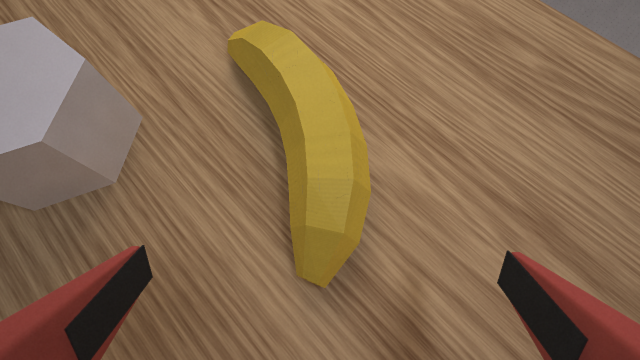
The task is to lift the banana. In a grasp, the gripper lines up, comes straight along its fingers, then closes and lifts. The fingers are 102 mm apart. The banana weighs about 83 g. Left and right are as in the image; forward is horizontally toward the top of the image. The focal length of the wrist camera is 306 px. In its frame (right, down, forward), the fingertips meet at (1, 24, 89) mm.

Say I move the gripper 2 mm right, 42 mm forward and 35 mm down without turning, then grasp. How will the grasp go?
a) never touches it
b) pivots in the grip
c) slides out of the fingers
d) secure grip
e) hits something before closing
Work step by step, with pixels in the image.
Open fingertips: (213, 175) and (441, 177)
Their height above the table: 9 mm
Way in: clear.
The fingers overlap it by 29 mm from their tips.
Width at the pads: 34 mm
Once gripped, the pads press on it about 5° from head-on.
Weight: about 83 g
Center of mass: (305, 122)
The pads can hold that.
Answer: d
